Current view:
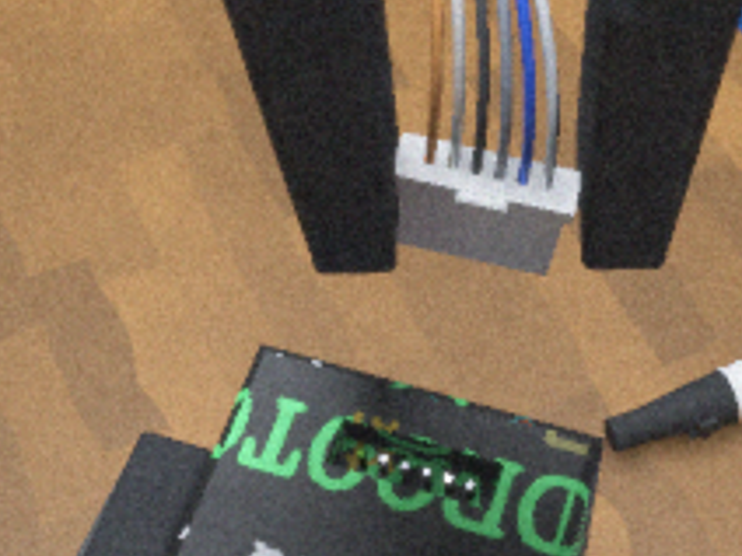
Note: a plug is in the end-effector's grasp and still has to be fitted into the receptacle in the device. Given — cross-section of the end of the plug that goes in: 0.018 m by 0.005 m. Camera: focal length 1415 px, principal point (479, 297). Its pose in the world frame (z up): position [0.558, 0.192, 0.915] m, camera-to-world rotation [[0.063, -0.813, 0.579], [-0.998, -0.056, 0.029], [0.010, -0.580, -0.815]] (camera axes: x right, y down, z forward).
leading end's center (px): (472, 242)
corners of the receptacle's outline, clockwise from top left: (342, 417), (505, 463), (489, 510), (324, 463)
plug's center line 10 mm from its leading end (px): (482, 194)
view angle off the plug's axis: 31.4 degrees
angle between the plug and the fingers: 7.4 degrees
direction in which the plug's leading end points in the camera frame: [-0.12, 0.47, 0.87]
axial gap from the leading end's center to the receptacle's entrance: 3.5 mm
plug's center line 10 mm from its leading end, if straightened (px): (470, 193)
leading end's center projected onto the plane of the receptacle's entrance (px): (472, 257)
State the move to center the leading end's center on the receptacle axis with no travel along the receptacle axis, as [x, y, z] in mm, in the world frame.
[-25.8, 4.6, -2.9]
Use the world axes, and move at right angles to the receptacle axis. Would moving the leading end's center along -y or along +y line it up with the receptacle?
+y
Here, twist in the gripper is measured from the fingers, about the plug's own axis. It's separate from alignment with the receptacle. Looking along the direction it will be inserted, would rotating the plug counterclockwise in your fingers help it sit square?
Yes
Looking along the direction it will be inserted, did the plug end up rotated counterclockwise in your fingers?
No
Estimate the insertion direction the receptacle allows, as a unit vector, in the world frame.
[0.11, -0.02, -0.99]
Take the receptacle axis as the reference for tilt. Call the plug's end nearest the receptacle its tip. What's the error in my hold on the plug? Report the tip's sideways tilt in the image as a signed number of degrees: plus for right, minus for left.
-7.3°
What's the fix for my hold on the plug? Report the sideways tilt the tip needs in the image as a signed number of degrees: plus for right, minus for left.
7.3°
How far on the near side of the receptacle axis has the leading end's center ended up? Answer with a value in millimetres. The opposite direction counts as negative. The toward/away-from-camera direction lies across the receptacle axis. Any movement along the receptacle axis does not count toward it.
-25.1
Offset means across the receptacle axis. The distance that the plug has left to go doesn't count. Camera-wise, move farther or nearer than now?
Nearer
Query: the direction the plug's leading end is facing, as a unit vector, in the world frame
[0.11, 0.11, -0.99]
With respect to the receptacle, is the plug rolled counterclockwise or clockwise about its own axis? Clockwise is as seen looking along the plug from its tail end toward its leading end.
counterclockwise
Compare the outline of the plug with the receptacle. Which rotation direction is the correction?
Clockwise
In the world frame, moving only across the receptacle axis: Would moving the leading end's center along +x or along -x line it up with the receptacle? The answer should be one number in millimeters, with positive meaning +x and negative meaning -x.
-25.8
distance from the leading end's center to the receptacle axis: 26.4 mm
